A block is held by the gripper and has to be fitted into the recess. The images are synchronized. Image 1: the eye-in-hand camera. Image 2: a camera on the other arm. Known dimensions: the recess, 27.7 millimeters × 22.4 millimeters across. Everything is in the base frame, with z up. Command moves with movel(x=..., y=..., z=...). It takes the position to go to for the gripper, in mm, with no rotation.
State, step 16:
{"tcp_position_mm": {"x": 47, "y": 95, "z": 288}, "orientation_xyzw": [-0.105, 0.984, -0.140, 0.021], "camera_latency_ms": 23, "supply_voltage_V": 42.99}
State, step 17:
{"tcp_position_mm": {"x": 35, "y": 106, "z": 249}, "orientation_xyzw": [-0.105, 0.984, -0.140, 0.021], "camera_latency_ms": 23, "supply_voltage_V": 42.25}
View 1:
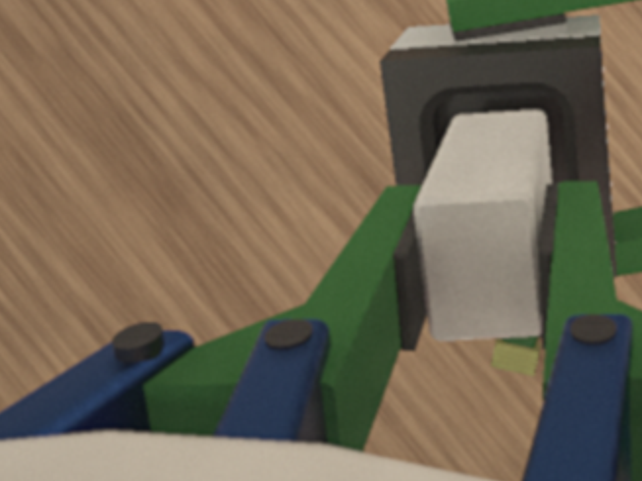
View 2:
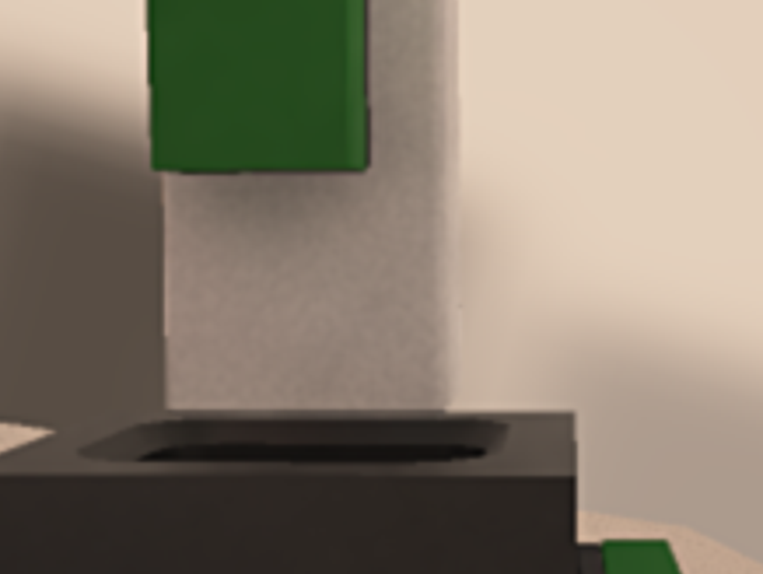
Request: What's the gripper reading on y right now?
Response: 106

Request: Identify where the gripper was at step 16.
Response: {"x": 47, "y": 95, "z": 288}

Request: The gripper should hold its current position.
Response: movel(x=35, y=106, z=249)
